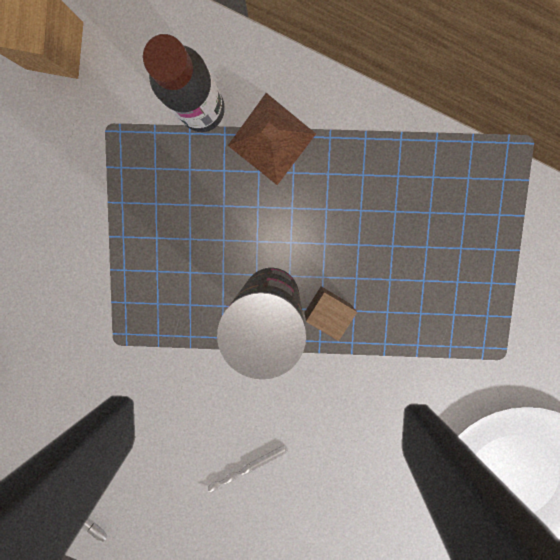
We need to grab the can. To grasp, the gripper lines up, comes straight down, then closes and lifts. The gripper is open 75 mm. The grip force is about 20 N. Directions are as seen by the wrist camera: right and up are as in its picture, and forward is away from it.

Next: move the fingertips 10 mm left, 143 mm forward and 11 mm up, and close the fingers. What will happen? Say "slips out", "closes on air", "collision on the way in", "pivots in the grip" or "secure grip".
secure grip

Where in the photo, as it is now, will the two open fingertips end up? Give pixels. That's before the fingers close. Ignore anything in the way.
(203, 321) and (315, 324)

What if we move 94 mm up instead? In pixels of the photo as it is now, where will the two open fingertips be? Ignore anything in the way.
(134, 84) and (402, 87)

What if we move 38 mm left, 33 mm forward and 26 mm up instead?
(68, 316) and (270, 321)

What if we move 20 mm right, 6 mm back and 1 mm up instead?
(199, 426) and (486, 435)

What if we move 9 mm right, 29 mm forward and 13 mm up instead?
(191, 354) and (401, 359)
